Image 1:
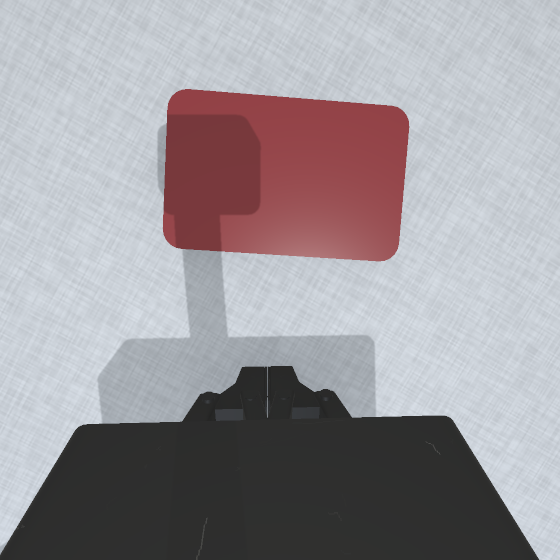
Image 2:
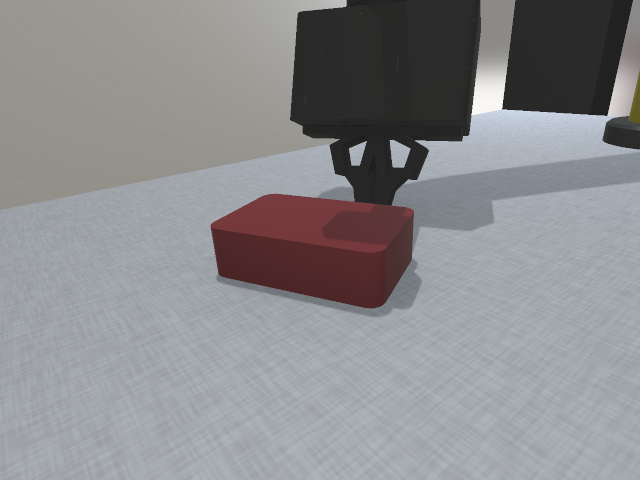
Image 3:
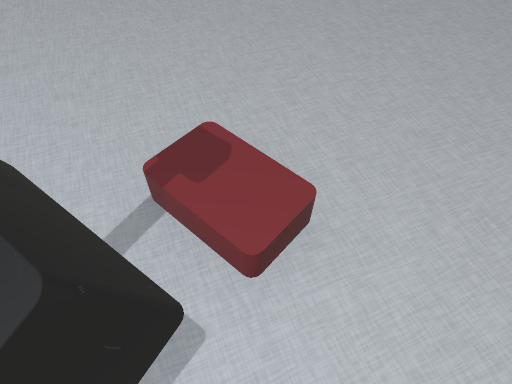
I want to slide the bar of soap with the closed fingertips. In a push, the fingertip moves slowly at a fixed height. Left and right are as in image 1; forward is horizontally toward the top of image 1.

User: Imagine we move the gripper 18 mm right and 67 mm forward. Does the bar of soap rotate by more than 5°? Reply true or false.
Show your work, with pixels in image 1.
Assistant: The push goes from (267, 378) to (310, 217).
In image 1, it goes mostly up.
The center of mass is at (284, 184).
The push's line passes right of the center of mass.
Pushing up, right of the center of mass, turns it counterclockwise.
Answer: true
